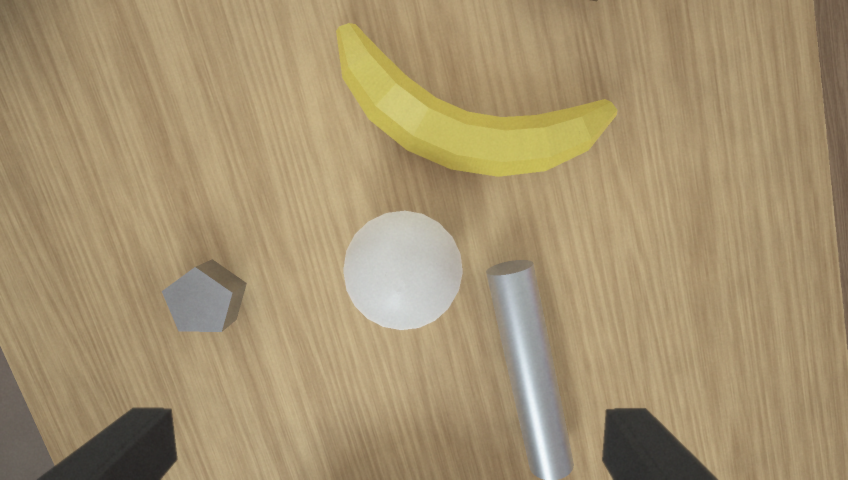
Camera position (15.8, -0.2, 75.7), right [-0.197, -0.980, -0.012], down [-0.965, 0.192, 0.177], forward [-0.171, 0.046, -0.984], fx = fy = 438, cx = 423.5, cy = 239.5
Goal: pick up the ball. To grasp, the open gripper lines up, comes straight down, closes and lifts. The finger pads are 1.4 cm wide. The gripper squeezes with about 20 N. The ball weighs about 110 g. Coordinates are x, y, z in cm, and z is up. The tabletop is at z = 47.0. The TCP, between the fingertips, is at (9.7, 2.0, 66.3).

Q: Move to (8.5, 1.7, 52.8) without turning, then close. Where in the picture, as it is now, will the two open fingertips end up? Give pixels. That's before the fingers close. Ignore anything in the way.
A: (329, 300) and (515, 300)

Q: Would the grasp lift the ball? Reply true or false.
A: false

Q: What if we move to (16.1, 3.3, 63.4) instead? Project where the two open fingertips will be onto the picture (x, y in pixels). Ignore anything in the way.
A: (125, 175) and (487, 173)
